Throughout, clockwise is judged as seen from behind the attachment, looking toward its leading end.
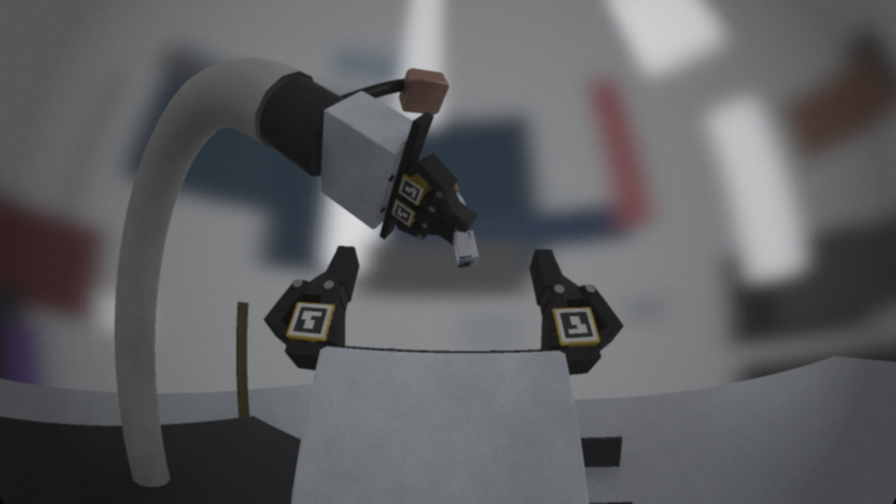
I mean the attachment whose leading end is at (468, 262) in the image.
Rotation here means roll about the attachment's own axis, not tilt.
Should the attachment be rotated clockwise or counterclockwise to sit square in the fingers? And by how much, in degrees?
Counterclockwise, 17°
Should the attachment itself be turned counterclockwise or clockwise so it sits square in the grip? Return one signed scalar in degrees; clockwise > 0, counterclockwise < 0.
-17
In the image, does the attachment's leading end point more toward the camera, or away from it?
Toward
